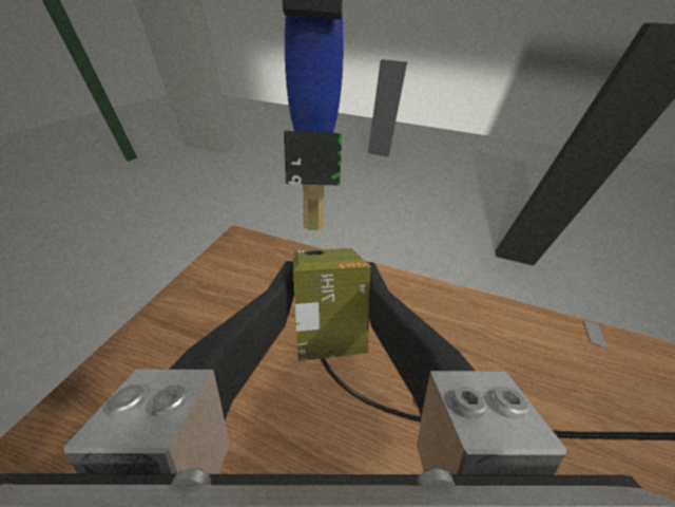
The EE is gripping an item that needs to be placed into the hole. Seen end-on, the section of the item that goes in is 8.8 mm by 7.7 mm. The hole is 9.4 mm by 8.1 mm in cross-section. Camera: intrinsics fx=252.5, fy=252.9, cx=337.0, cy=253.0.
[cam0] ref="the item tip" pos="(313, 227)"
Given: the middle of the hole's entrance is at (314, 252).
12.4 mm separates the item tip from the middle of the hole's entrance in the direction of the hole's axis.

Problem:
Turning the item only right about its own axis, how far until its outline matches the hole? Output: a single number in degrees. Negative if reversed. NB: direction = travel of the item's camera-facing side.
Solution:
7
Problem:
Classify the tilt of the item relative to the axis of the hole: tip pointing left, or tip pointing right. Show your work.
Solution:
Tip at (313, 227)
50 mm back along its center line: (314, 95)
If it were straight, that would be at (309, 99)
The difference has a component of 4.6 px right
At about 2.66 px/mm, that's 4.6 / 2.66 = 1.7 mm
Its back end leans asin(1.7 / 50) = 2° that way, so its tip points left
Answer: left
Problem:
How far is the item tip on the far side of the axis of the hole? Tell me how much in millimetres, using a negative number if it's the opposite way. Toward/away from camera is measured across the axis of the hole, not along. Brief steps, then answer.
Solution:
Tip at (313, 227), hole at (314, 252)
Gap along the axis ≈ 12.4 mm
Pushed straight in, it lands at (314, 255)
Its miss has a component of 2.4 px closer to the camera
Scale that way ≈ 0.54 px/mm
Offset = 2.4 / 0.54 = 4.4 mm
Answer: -4.4
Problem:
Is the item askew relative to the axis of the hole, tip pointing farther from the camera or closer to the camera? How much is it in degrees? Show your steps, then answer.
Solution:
If it were straight, the item would be seen about 81° from end-on
It's seen about 74° from end-on
Its back end leans 81 - 74 = 7° closer to the camera, so its tip points farther from the camera
Answer: farther, 7 degrees
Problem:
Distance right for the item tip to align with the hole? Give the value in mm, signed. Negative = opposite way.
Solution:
0.0
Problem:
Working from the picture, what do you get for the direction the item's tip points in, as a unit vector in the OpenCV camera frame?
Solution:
[-0.04, 0.93, 0.37]
